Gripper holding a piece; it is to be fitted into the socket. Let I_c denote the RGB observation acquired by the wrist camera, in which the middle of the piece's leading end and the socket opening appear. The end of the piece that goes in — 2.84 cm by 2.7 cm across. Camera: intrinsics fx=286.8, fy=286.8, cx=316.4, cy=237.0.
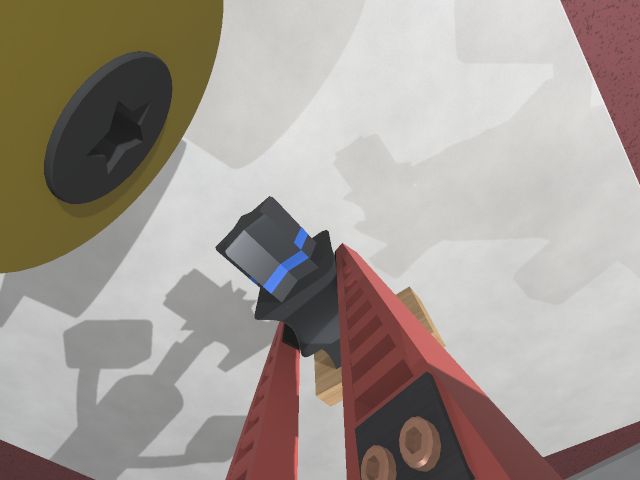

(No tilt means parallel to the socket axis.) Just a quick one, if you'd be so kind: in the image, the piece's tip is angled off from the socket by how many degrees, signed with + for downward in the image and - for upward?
-12°
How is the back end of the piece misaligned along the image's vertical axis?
Tilted down
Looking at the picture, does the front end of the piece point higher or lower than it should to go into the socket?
higher
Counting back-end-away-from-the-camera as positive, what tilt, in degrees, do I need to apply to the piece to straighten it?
-10 degrees
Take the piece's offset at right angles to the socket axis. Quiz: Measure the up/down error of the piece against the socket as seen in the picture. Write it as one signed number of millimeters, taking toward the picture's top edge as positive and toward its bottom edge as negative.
-4 mm
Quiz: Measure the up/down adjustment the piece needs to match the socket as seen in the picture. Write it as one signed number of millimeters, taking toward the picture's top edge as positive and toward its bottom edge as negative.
+4 mm
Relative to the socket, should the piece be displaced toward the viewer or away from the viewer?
Away from the viewer
